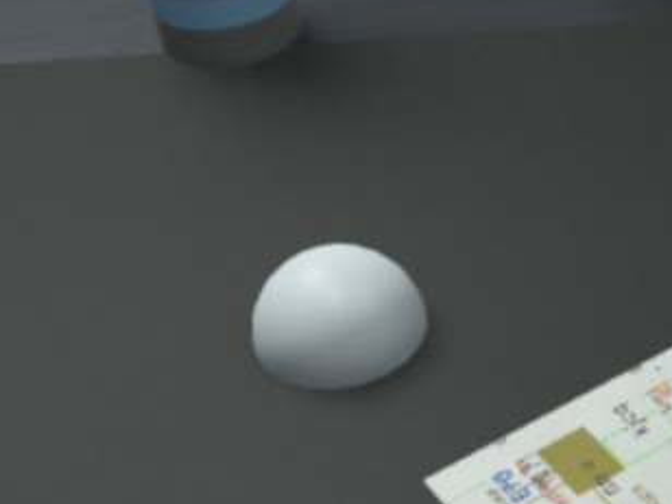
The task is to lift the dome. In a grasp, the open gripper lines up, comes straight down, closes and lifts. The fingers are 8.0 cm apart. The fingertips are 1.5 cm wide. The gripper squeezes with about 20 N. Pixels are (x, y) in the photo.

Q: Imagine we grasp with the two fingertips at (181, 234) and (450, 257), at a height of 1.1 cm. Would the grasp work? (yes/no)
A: no
